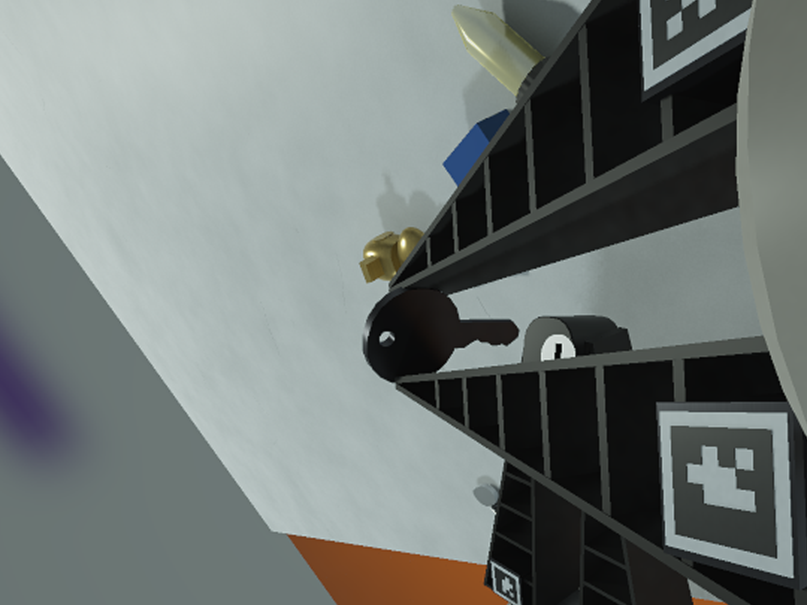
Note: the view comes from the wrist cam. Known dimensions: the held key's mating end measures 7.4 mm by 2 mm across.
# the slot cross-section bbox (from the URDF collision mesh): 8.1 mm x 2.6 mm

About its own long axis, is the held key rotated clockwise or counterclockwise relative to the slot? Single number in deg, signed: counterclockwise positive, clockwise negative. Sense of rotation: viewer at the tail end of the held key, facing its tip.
-19
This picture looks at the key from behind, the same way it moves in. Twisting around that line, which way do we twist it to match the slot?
Counterclockwise.
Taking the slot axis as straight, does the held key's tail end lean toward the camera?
no
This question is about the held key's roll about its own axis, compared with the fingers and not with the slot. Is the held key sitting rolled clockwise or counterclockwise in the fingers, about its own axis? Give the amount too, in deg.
clockwise, 30°
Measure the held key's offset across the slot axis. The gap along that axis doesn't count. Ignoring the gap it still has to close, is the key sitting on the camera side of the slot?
Yes
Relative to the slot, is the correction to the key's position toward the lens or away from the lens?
Away from the lens
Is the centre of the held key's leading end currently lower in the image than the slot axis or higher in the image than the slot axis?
higher
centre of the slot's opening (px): x=557, y=357
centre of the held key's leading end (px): x=516, y=332
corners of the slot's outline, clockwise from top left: x=555, y=343, x=562, y=343, x=560, y=371, x=553, y=370
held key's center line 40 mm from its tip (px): x=384, y=336
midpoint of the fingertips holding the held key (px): x=421, y=335
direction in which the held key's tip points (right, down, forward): [0.86, -0.09, 0.50]
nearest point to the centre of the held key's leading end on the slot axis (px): x=514, y=360
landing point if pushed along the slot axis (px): x=560, y=331
